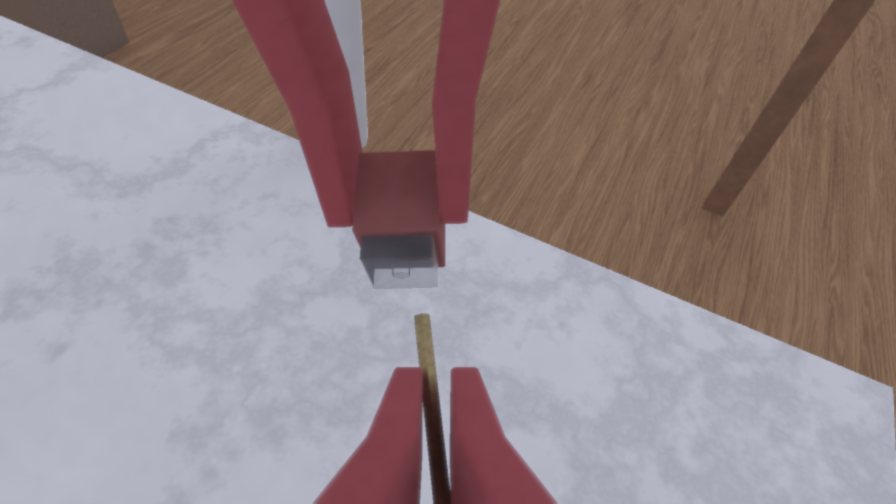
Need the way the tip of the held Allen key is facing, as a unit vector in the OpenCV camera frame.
[-0.13, -0.89, 0.44]

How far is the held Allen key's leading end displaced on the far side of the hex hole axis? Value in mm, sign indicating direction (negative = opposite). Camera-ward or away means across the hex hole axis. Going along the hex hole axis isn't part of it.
1.8

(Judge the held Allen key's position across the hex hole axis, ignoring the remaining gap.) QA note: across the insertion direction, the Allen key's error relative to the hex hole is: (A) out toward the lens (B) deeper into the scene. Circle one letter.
B

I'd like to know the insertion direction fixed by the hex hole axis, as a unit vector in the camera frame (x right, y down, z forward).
[0.00, -0.89, 0.45]

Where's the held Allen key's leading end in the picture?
x=421, y=315

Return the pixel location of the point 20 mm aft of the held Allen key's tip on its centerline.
x=433, y=422

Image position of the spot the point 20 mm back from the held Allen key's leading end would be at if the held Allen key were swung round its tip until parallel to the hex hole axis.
x=419, y=423

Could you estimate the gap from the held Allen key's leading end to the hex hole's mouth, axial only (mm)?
7.6

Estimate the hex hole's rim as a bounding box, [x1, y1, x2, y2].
[392, 271, 409, 279]

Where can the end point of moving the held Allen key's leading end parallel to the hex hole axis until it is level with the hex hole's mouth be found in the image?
x=422, y=279

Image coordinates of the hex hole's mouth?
x=400, y=275

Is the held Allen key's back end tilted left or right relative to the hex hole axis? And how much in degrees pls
7° right

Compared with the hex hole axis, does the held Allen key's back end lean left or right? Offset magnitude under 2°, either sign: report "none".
right
